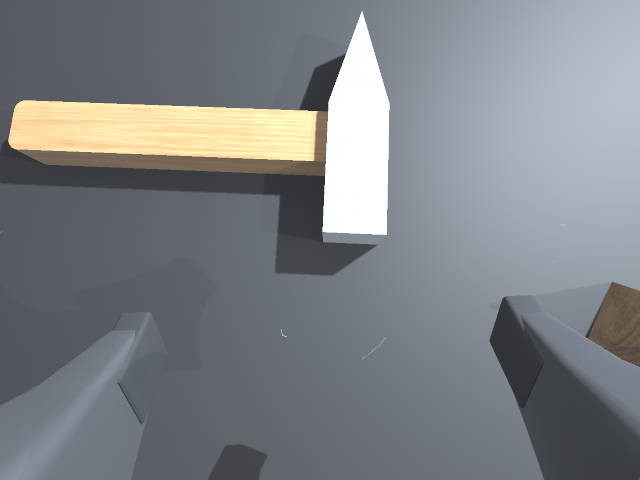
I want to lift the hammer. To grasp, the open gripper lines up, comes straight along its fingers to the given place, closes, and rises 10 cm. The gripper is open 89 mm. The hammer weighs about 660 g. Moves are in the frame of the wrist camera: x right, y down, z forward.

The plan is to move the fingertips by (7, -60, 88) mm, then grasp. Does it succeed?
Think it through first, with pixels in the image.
Open fingertips: (247, 169) and (429, 161)
Their height above the table: 22 mm
Way in: clear.
The fingers overlap it by 18 mm from their tips.
Width at the pads: 31 mm
Once gripped, the pads press on it about 5° from head-on.
Weight: about 660 g
Center of mass: (339, 149)
The pads can hold that.
Answer: Yes.

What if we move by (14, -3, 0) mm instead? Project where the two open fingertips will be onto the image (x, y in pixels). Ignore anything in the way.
(215, 321) and (549, 307)

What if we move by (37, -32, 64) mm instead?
(307, 223) and (514, 214)
